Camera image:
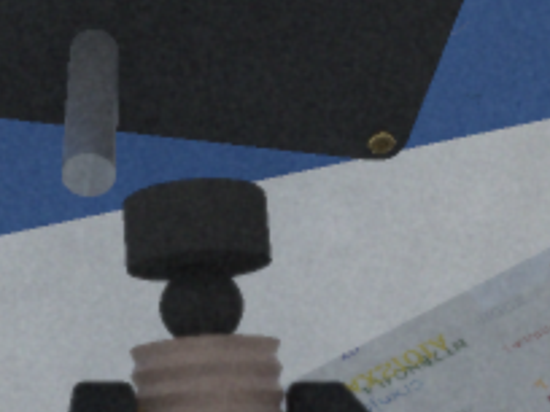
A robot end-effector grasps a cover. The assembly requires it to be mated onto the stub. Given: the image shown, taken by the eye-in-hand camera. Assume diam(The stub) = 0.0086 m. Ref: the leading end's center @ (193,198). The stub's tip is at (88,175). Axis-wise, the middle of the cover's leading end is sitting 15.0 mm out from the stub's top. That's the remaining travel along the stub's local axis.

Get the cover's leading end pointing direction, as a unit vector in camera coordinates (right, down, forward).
[-0.05, -0.98, 0.20]
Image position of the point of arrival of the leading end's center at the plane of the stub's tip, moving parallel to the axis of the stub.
(189,136)
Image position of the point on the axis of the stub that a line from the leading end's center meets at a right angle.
(85,238)
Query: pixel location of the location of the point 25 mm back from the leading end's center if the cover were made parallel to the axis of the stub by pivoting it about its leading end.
(201,324)
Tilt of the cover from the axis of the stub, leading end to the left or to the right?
Left
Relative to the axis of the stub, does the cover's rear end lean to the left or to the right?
Right
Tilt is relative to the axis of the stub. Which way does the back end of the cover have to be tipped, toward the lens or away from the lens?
Toward the lens
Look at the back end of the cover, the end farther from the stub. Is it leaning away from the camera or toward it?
Away
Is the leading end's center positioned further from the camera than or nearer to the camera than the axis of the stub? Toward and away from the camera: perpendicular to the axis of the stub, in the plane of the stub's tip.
Nearer
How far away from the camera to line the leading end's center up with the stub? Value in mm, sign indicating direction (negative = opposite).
+7
